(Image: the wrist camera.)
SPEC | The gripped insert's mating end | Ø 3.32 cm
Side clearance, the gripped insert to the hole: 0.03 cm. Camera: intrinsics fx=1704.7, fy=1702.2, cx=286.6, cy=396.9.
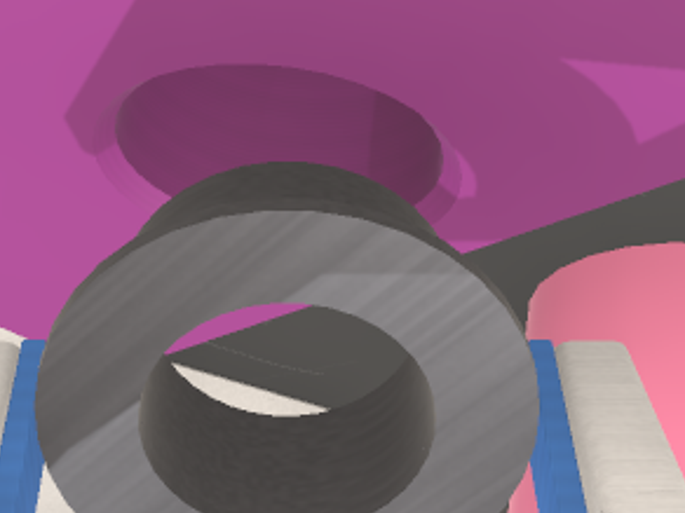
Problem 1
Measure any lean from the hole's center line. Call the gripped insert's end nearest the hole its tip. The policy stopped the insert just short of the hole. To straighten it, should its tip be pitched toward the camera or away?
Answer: Its tip should be pitched toward the camera.
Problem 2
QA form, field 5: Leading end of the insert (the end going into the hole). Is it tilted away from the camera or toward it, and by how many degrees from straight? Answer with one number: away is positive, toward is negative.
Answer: 30°
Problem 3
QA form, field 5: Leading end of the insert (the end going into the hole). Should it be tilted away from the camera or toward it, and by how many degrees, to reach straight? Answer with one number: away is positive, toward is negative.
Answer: -30°
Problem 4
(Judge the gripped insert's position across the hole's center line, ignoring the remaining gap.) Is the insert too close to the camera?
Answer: Yes.
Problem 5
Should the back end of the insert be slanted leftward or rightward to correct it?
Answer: It should be slanted leftward.
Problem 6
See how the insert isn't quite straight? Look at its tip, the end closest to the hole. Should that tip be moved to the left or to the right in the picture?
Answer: Right
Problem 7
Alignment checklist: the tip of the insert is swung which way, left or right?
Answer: left
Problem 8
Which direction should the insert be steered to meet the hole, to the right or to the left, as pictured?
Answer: It should be steered to the left.
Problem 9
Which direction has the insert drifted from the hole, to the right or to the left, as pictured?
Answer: It has drifted to the right.
